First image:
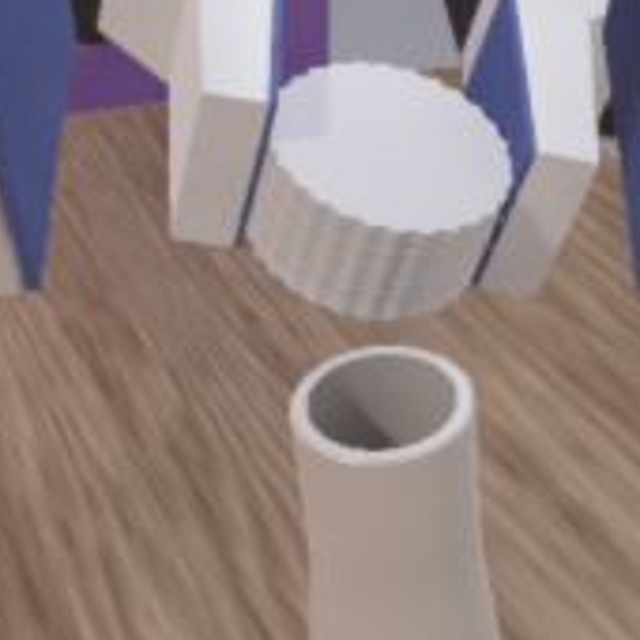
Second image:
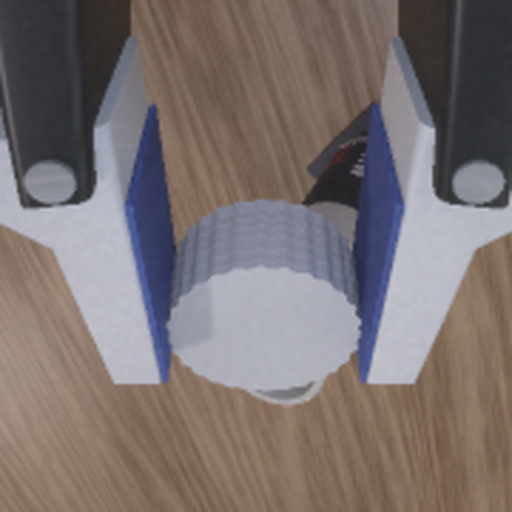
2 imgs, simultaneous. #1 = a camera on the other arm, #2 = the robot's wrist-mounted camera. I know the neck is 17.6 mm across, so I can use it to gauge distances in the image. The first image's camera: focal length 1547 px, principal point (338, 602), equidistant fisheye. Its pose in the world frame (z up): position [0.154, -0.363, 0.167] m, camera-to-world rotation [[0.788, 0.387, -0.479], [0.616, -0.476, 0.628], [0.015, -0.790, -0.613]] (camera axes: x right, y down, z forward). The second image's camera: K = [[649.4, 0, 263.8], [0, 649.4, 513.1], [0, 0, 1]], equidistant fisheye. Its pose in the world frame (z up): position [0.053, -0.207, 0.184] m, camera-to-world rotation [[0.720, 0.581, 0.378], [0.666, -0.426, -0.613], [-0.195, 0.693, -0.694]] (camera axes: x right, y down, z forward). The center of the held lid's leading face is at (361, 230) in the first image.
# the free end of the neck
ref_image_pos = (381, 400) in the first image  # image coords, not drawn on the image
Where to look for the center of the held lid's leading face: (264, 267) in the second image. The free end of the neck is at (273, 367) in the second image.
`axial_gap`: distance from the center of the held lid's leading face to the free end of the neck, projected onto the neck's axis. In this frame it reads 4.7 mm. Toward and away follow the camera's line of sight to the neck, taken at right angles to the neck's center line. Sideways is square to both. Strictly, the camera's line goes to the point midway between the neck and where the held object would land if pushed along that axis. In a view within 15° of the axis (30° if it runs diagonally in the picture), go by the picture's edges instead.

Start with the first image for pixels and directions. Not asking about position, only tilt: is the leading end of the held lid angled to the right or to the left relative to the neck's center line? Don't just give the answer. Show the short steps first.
Leading end at (361, 230)
10 mm back along its center line: (385, 161)
If it were straight, that would be at (353, 148)
The difference has a component of 30.6 px to the right
At about 10.07 px/mm, that's 30.6 / 10.07 = 3.0 mm
Its rear end leans asin(3.0 / 10) = 17° that way, so its leading end points to the left
Final answer: left
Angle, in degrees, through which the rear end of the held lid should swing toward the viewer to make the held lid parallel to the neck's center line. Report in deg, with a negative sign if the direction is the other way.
-13
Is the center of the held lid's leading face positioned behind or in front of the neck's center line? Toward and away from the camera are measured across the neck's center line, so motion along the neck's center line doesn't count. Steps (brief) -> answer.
The first image: leading end at (361, 230), neck at (381, 400)
The second image: leading end at (264, 267), neck at (273, 367)
Let g be the gap along the axis, d the offset away from the first image's camera, and s the offset to the right in the first image
s ≈ -0.3 mm
In the first image it looks 17.9 mm out along the axis: 0.77 g + 0.63 d = 17.9
In the second image it looks -12.0 mm out along the axis: 0.69 g - 0.69 d - 0.23 s = -12.0
Solving: g = 4.9 mm, d = 22.4 mm
Final answer: behind
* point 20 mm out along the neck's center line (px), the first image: (364, 223)
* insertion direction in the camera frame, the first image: [0.09, 0.68, 0.73]
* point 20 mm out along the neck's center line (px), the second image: (232, 452)
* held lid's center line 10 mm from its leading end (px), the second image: (264, 321)
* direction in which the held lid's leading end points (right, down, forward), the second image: [0.00, -0.91, 0.41]
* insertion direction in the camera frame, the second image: [0.31, -0.77, 0.56]
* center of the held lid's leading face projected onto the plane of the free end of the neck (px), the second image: (274, 251)
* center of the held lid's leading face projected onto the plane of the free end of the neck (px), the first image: (365, 267)
